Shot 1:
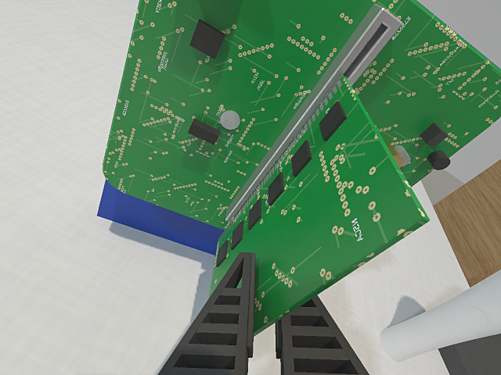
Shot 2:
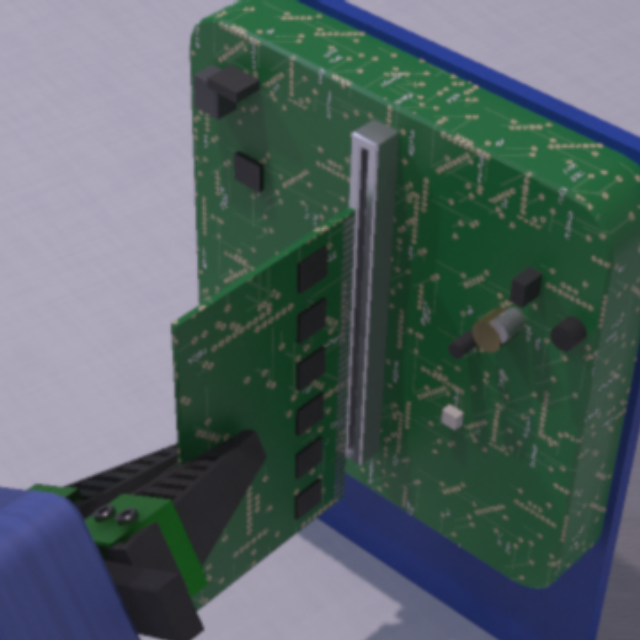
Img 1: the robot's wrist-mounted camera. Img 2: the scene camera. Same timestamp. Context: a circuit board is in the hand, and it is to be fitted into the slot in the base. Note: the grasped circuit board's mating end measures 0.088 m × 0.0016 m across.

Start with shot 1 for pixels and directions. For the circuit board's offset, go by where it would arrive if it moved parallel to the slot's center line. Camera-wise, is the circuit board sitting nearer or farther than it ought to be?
farther
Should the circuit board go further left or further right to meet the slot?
right
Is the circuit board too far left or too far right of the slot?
left
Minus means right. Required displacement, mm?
-9 mm
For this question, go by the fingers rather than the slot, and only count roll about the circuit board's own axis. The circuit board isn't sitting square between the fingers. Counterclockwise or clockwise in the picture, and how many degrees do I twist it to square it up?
Counterclockwise, 30°
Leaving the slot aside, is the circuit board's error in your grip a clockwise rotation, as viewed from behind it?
Yes
